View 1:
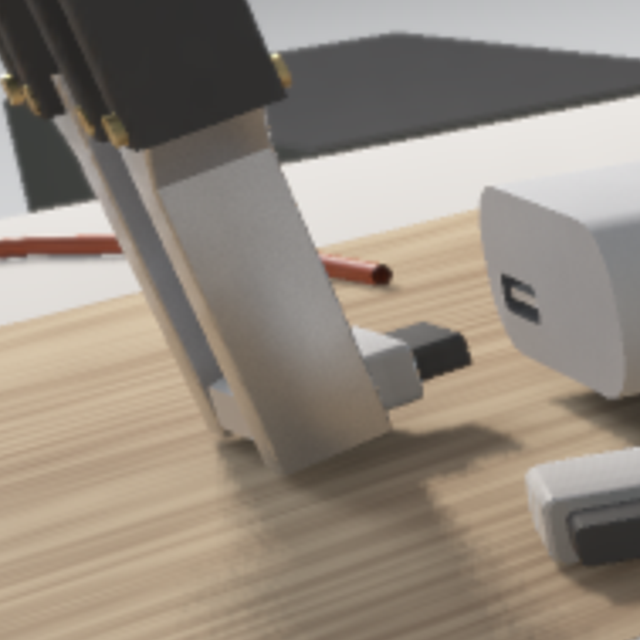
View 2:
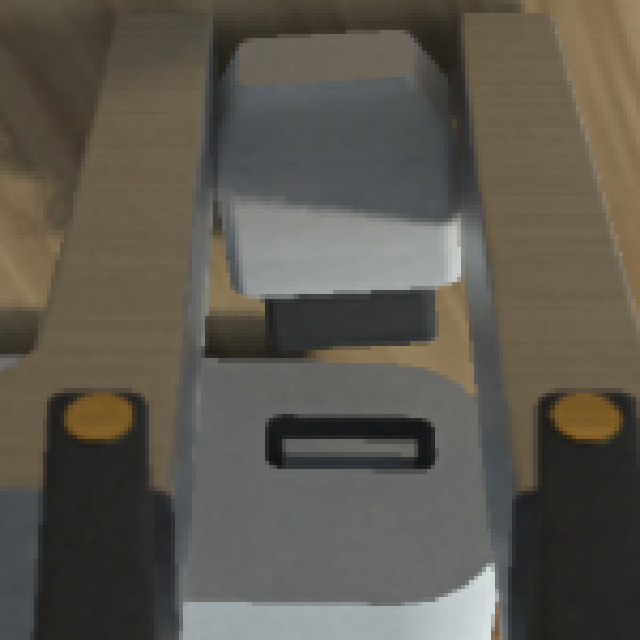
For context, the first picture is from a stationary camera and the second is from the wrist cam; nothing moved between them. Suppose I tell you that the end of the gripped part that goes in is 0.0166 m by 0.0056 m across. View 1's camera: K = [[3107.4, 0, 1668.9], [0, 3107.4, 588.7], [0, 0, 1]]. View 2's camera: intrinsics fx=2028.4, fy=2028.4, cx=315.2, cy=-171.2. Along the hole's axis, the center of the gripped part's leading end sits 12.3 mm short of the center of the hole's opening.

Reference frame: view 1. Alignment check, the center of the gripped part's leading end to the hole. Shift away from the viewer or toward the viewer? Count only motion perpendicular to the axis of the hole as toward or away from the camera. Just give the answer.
toward
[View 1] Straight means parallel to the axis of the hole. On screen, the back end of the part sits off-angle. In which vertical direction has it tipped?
Down
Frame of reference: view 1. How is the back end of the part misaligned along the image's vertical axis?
Tilted down
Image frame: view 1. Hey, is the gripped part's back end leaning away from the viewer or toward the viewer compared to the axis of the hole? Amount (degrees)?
5 degrees toward
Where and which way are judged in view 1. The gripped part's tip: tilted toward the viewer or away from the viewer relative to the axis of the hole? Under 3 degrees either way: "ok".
away
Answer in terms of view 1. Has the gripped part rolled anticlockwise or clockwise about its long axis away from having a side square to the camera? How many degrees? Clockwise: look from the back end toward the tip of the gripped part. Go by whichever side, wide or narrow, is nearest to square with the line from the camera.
15 degrees clockwise
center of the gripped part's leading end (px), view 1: (447, 342)
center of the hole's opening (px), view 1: (520, 299)
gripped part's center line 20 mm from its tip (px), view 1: (324, 383)
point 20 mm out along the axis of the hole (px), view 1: (391, 323)
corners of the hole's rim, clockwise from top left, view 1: (499, 271), (534, 287), (541, 326), (506, 310)
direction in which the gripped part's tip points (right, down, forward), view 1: [0.71, -0.36, 0.60]
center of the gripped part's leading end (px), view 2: (352, 328)
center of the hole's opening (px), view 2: (350, 442)
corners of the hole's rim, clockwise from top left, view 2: (264, 414), (434, 417), (437, 471), (263, 468)
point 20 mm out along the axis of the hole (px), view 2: (358, 316)
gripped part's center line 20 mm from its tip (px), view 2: (337, 176)
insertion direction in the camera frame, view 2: [-0.03, 0.78, 0.62]
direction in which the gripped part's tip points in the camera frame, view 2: [0.08, 0.84, 0.53]
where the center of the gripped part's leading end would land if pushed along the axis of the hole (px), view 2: (348, 403)
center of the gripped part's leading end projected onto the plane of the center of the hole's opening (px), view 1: (525, 327)
